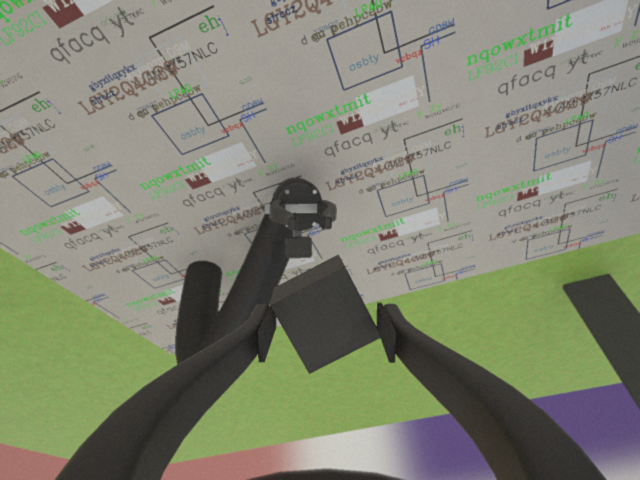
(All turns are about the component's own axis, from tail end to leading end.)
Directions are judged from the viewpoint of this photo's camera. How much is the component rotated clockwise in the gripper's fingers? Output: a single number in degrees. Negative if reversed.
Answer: -27
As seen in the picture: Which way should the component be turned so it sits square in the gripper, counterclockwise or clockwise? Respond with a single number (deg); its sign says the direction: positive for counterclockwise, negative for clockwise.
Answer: -27
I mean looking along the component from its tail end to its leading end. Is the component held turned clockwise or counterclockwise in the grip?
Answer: counterclockwise
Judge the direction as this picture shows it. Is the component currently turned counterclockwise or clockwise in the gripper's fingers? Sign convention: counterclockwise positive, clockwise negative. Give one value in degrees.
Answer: 27
